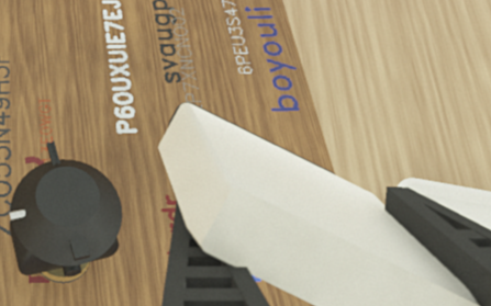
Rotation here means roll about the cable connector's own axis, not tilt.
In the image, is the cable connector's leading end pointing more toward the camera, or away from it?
away
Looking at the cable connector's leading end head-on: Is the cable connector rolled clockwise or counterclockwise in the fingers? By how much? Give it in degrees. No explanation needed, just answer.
counterclockwise, 26°
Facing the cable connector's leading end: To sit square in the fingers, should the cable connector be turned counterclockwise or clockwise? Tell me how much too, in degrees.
clockwise, 26°
